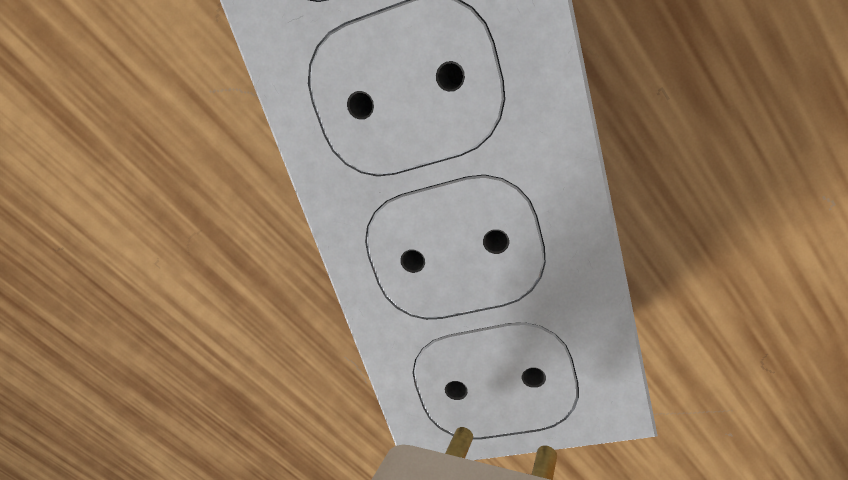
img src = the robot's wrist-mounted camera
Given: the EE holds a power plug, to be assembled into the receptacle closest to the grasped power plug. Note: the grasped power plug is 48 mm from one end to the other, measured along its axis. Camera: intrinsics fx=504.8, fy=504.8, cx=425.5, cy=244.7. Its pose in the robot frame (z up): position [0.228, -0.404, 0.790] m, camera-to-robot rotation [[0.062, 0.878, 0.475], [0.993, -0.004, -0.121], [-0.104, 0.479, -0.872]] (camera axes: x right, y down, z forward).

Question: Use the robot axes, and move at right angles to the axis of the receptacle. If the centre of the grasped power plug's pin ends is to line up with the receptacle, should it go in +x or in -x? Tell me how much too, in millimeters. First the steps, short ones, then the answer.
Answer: Move right ≈ -2.8 mm, along [0.01, 1.00, 0.04]
Move away from the camera ≈ -8.9 mm, along [0.99, -0.01, 0.14]
x: -2.8 × 0.01 + -8.9 × 0.99 = -8.8 mm
=> -x, 8.8 mm

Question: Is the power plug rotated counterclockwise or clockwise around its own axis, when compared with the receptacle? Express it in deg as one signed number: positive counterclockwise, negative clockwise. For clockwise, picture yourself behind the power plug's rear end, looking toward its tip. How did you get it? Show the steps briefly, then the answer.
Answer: Across its tip, its midline runs from [456, 431] to [557, 454]
Matched to the receptacle, that would run from [458, 441] to [555, 443]
So it's rolled about 15° clockwise
=> -15

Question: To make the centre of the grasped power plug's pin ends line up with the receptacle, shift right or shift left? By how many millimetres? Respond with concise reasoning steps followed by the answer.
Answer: Tip at [505, 442], receptacle at [494, 384]
Gap along the axis ≈ 9.3 mm
Pushed straight in, it lands at [505, 415]
Its miss has a component of 11.6 px right
Scale that way ≈ 4.19 px/mm
Offset = 11.6 / 4.19 = 2.8 mm
=> left, 2.8 mm

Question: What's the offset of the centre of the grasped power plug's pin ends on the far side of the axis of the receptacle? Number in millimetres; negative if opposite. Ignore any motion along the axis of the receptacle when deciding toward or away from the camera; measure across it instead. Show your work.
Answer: Tip at [505, 442], receptacle at [494, 384]
Gap along the axis ≈ 9.3 mm
Pushed straight in, it lands at [505, 415]
Its miss has a component of 30.3 px away from the camera
Scale that way ≈ 3.42 px/mm
Offset = 30.3 / 3.42 = 8.9 mm
=> 8.9

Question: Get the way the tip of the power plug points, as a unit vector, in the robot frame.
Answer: [0.13, 0.26, -0.96]

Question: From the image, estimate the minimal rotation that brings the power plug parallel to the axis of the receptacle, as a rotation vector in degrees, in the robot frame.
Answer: [-13, 0, -2]

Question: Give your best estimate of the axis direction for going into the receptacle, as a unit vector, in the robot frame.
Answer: [0.14, 0.04, -0.99]

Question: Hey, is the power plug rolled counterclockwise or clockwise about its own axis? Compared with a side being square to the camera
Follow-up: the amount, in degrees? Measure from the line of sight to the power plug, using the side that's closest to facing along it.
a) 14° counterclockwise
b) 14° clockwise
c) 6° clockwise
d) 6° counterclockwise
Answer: a

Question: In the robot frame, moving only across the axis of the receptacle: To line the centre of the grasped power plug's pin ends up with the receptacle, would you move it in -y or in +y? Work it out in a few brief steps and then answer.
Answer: Move right ≈ -2.8 mm, along [0.01, 1.00, 0.04]
Move away from the camera ≈ -8.9 mm, along [0.99, -0.01, 0.14]
y: -2.8 × 1.0 + -8.9 × -0.01 = -2.7 mm
=> -y
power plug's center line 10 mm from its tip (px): [494, 474]
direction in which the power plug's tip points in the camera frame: [0.36, -0.35, 0.87]
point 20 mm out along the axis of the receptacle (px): [491, 444]
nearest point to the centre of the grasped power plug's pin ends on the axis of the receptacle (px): [493, 409]
